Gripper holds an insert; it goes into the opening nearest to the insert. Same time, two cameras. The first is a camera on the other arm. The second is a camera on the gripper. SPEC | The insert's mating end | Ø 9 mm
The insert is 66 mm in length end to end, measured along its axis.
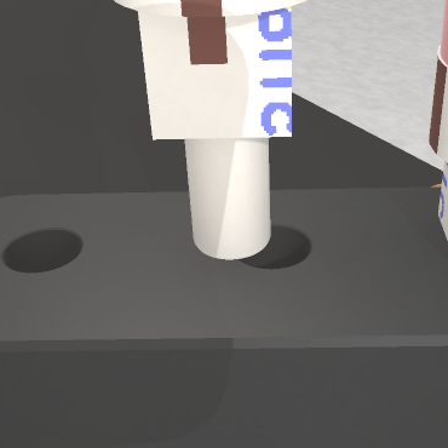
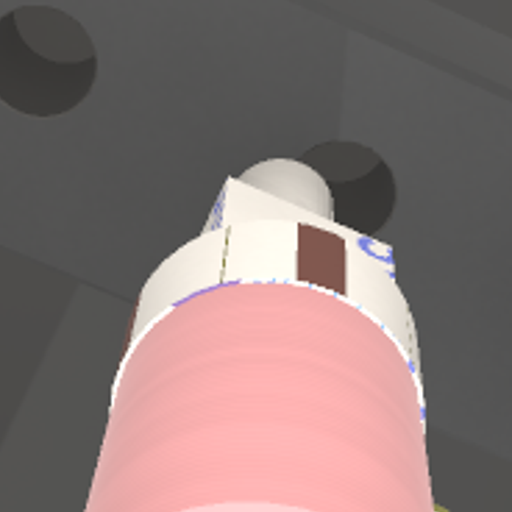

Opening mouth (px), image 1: [271, 245]
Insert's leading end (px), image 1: [232, 238]
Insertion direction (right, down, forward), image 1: [0.03, 0.83, 0.55]
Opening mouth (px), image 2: [340, 194]
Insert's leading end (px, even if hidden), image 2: [280, 207]
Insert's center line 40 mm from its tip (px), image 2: [266, 431]
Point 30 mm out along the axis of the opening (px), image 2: [344, 344]
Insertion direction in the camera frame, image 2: [0.04, -0.45, 0.89]
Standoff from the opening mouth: 2.6 mm
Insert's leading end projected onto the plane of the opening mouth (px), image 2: [281, 196]
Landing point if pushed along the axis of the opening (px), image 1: [233, 256]

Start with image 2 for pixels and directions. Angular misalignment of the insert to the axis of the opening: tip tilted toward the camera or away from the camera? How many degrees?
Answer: 0.0°
